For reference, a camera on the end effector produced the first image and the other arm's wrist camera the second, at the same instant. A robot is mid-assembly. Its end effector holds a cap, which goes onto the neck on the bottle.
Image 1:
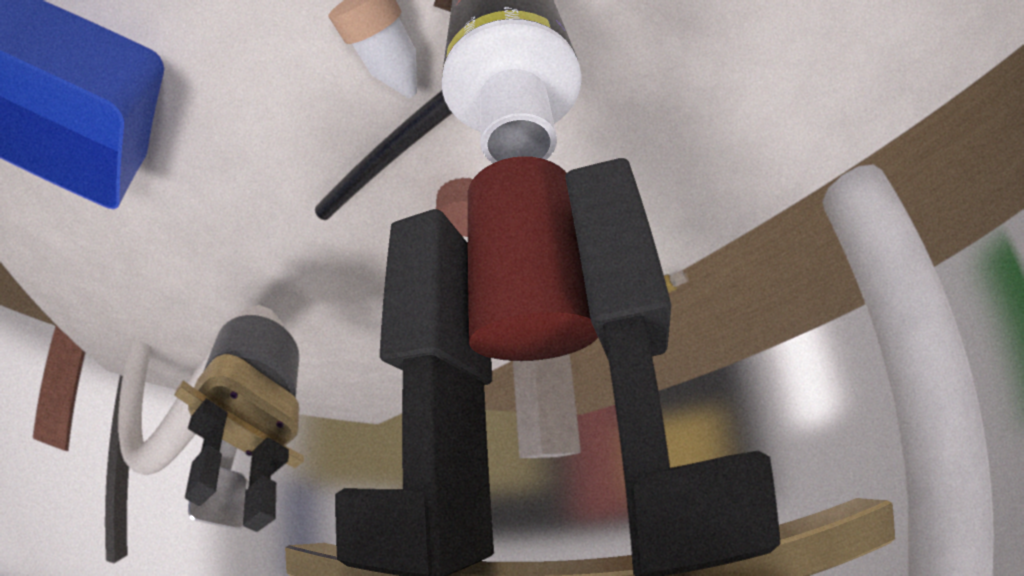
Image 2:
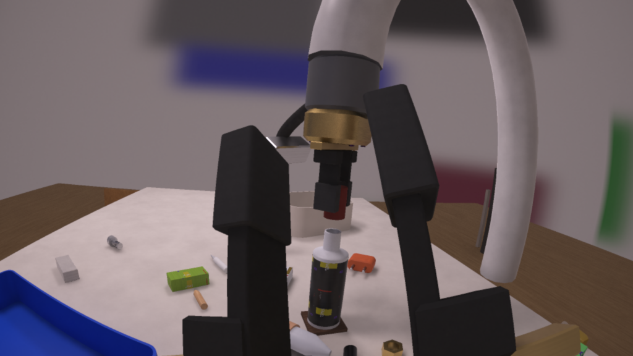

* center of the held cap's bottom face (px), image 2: (334, 217)
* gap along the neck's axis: 14.2 mm
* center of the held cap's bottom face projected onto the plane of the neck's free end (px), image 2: (332, 231)
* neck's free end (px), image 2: (333, 230)
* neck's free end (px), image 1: (519, 144)
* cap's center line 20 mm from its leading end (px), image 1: (529, 283)
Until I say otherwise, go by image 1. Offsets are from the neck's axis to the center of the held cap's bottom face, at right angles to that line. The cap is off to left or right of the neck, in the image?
Left
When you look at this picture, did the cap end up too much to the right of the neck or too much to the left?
left
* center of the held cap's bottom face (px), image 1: (520, 193)
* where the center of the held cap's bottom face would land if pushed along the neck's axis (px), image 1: (515, 145)
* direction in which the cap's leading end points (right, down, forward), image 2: [-0.07, 0.99, 0.12]
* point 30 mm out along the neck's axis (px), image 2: (335, 201)
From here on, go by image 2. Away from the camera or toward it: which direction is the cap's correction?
Away from the camera.
